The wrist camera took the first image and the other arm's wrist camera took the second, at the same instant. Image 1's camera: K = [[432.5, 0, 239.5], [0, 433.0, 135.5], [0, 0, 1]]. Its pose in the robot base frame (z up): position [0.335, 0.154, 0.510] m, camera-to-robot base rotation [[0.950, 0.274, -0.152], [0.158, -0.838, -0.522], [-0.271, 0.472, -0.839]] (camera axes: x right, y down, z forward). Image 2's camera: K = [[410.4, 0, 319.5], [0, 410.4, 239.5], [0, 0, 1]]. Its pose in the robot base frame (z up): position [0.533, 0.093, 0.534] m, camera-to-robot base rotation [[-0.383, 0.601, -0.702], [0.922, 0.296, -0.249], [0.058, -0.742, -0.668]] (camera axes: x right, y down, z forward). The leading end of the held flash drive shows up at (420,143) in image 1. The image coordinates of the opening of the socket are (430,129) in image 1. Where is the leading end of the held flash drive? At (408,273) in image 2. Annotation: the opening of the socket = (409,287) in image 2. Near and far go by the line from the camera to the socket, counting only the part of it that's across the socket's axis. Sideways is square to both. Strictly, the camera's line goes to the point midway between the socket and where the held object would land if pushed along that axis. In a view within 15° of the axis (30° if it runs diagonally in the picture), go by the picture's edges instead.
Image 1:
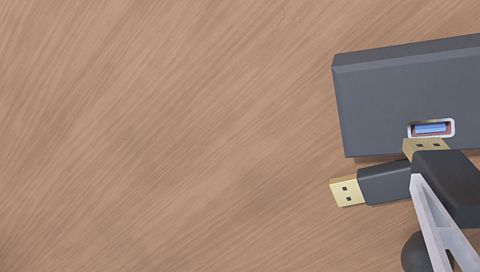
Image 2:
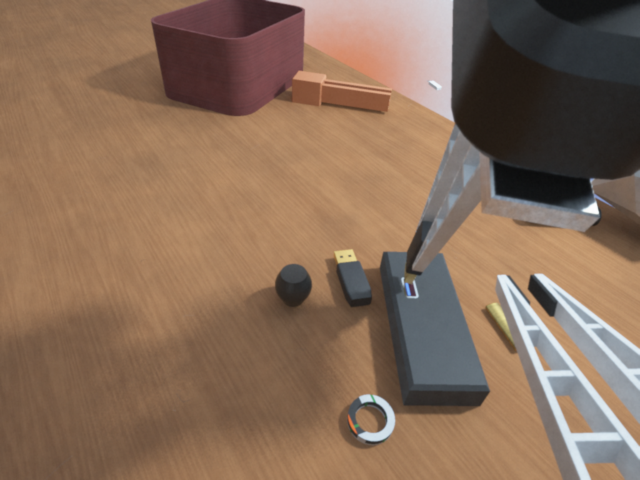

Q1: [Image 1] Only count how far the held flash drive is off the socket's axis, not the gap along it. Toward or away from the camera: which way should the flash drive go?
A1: Toward the camera

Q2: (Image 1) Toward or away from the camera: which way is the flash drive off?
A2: Away from the camera

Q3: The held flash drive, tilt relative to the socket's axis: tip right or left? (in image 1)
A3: Left

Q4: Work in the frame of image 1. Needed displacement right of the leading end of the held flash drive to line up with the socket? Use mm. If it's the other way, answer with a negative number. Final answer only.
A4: 3.8

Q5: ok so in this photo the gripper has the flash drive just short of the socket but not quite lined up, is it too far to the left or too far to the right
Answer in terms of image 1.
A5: too far to the left

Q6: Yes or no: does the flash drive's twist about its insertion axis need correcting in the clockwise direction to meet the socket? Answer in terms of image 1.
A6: No

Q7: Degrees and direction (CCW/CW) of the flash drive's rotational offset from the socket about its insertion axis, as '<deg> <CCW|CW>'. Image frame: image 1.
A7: 10.7 CW
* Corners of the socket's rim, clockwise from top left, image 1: (410,124), (451,120), (451,134), (411,137)
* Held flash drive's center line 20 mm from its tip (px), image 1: (445,174)
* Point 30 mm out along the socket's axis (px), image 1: (441,178)
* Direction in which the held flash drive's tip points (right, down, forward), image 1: [0.02, -0.44, 0.90]
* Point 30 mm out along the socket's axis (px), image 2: (422,247)
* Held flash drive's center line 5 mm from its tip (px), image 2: (410,269)
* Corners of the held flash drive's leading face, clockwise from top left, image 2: (405,263), (413,265), (411,284), (403,282)
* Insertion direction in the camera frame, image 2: [-0.06, 0.74, 0.67]
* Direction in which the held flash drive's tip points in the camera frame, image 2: [-0.06, 0.54, 0.84]
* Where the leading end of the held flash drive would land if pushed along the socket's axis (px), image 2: (406,282)
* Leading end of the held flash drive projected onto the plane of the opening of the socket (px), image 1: (419,133)

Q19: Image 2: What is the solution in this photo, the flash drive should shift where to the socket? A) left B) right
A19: B
